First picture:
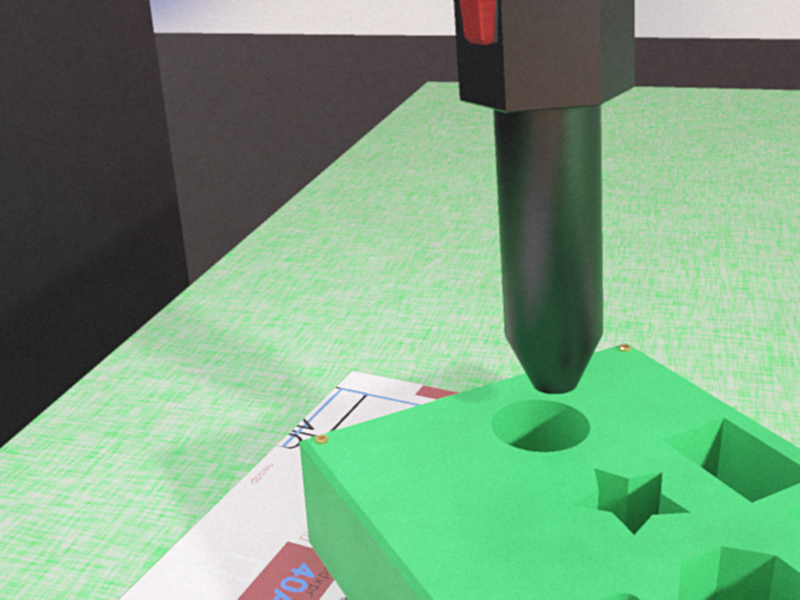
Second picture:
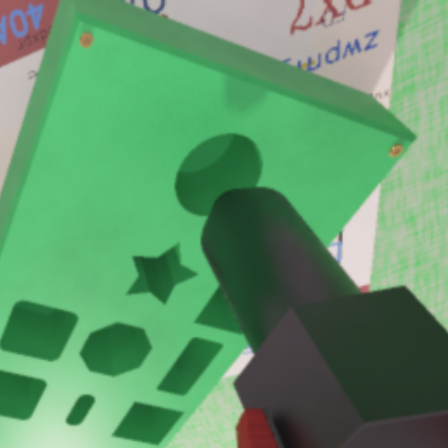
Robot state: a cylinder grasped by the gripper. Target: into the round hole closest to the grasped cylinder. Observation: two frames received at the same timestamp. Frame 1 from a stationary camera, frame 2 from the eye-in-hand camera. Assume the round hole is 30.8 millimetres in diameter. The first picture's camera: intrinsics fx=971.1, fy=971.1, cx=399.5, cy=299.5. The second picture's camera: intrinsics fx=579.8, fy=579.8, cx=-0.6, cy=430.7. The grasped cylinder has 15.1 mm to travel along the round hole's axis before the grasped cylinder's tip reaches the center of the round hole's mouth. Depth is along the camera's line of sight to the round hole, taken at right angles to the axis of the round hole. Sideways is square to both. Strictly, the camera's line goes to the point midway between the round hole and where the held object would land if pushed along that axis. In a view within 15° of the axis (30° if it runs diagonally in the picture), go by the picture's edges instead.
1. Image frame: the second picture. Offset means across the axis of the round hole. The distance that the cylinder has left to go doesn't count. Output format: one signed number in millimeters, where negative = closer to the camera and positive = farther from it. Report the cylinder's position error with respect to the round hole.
4
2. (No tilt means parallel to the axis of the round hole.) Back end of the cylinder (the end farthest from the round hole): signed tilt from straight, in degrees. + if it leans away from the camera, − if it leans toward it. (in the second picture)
-3°
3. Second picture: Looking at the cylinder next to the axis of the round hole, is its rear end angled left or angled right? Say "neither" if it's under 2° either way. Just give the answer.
Right
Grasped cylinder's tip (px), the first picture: [555, 384]
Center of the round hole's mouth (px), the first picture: [540, 424]
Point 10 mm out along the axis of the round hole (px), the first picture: [541, 397]
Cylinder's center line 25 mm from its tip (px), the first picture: [552, 308]
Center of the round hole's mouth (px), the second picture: [218, 177]
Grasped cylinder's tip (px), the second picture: [231, 207]
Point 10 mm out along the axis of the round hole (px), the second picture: [225, 190]
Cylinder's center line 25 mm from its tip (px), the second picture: [253, 241]
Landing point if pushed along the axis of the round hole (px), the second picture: [220, 187]
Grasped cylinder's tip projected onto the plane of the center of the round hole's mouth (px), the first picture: [553, 426]
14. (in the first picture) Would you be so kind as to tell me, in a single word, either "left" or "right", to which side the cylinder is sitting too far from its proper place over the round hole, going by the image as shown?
right
